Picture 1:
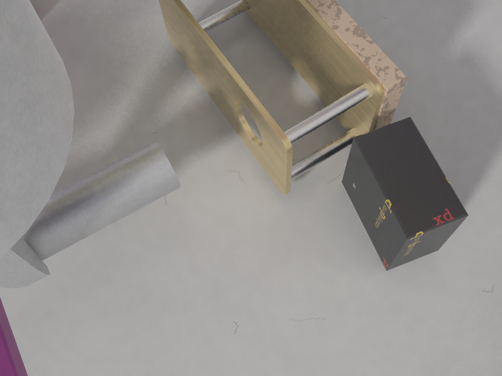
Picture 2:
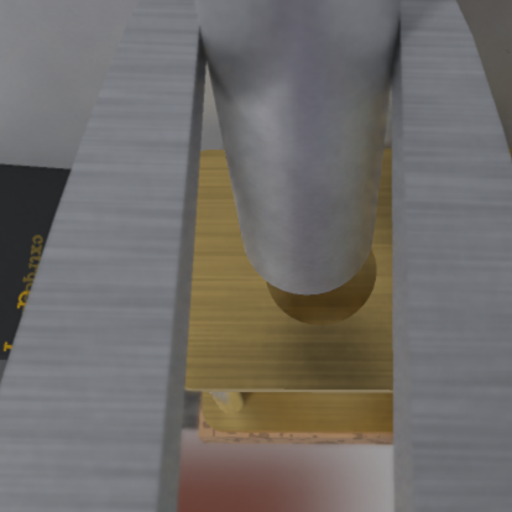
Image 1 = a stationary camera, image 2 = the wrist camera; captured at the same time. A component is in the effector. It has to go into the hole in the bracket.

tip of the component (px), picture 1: [168, 163]
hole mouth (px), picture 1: [248, 124]
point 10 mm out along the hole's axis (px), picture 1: [225, 137]
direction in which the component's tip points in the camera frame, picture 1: [0.86, -0.47, 0.17]
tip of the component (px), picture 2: [307, 230]
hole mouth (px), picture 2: [320, 269]
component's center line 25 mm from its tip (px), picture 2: [305, 160]
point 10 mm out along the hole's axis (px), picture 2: [317, 250]
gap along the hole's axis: 3.3 cm
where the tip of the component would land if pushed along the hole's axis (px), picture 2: [320, 296]
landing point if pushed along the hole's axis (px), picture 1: [248, 117]
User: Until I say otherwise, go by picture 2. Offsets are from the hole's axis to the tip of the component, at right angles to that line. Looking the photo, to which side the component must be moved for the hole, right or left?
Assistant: Right
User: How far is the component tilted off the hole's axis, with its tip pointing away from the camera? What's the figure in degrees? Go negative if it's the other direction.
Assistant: 1
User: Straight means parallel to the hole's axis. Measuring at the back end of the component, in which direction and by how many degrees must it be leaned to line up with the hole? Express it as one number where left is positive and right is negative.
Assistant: +3°
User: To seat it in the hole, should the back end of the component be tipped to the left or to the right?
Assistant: left
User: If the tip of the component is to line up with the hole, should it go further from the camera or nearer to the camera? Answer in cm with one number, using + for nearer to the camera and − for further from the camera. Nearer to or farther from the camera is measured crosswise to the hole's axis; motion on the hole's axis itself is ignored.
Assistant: -0.5
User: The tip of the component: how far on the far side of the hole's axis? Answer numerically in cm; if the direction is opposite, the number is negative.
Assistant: -0.5
